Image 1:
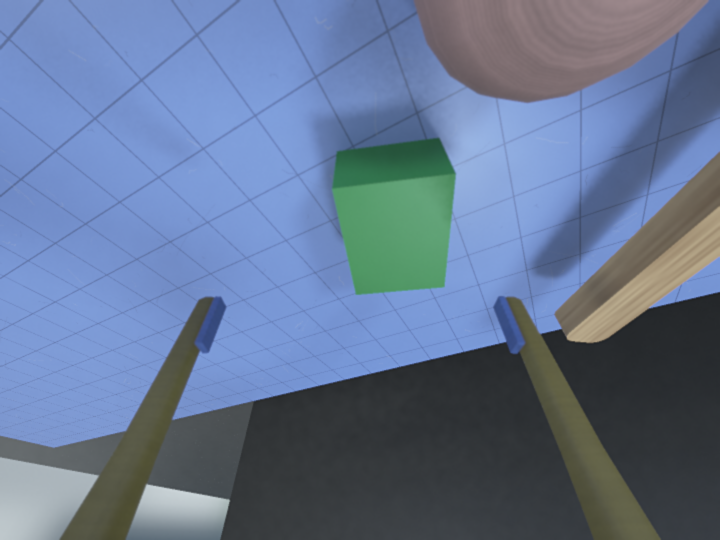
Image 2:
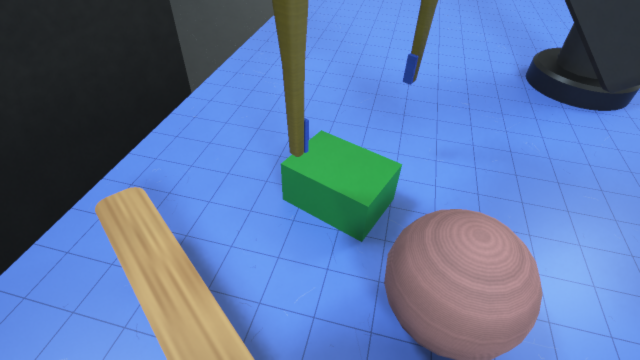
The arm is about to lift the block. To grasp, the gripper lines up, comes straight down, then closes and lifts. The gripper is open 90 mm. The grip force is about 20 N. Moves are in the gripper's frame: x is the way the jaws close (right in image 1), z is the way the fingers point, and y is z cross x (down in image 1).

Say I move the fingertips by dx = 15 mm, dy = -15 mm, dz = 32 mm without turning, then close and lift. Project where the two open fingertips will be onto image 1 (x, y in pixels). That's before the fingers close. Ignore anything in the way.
(280, 207) and (522, 207)

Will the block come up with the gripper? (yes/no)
yes

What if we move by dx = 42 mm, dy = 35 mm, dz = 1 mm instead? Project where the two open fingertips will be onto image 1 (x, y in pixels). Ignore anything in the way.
(353, 350) and (568, 350)

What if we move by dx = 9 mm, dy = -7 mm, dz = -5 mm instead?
(240, 297) and (535, 297)
